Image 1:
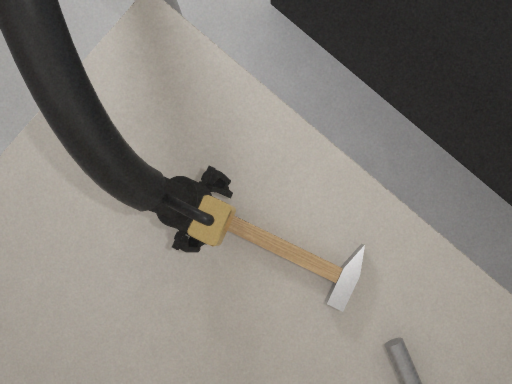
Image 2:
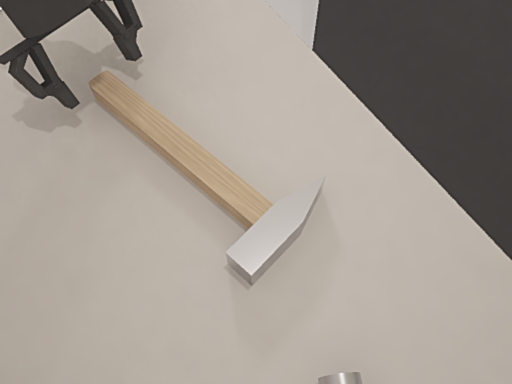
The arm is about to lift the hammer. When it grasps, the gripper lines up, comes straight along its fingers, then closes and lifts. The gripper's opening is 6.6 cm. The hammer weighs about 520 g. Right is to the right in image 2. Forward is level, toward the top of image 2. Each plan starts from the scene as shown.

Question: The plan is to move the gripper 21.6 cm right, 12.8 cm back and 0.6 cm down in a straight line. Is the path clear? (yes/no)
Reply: no

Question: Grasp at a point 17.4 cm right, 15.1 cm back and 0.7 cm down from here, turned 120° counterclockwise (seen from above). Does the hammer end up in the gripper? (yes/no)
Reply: no
